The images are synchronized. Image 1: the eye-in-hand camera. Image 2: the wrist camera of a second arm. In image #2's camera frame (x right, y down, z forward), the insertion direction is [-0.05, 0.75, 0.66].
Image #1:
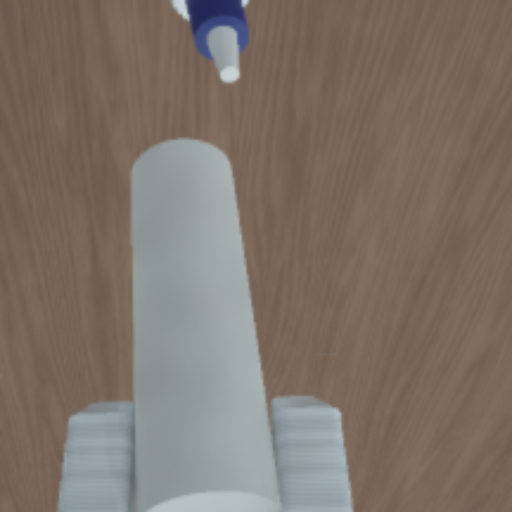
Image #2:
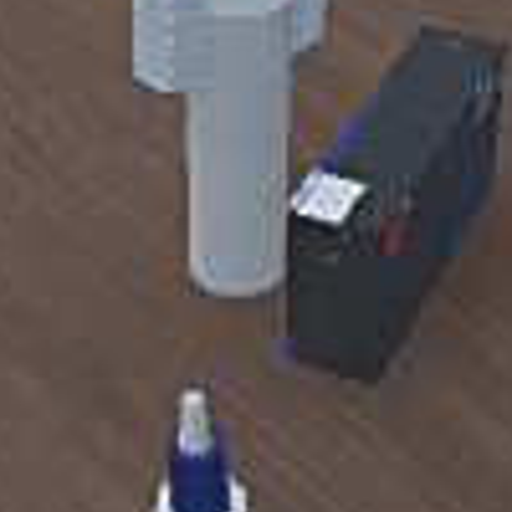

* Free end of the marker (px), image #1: (229, 74)
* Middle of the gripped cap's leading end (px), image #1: (181, 174)
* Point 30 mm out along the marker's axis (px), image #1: (257, 199)
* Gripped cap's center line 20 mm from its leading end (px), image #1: (190, 281)
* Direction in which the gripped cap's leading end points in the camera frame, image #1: [-0.08, -0.69, 0.72]
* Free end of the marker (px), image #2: (192, 397)
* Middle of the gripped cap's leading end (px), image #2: (237, 266)
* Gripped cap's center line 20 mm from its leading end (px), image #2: (237, 166)
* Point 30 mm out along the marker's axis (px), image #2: (183, 262)
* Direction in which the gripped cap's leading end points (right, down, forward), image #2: [-0.07, 0.76, 0.64]
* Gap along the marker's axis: 23 mm
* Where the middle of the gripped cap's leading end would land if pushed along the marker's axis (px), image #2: (240, 369)
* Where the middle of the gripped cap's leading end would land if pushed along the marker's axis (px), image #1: (169, 80)
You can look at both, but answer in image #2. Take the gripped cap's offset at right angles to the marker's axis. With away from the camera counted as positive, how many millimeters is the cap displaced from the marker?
6 mm
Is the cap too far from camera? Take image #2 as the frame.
Yes
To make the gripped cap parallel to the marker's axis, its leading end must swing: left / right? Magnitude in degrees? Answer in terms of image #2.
1° right
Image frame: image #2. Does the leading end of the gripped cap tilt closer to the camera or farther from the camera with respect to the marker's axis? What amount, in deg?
1° closer
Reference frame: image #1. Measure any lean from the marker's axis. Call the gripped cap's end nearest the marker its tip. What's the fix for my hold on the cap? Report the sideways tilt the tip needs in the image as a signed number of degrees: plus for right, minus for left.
-2°
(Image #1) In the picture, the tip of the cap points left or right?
right
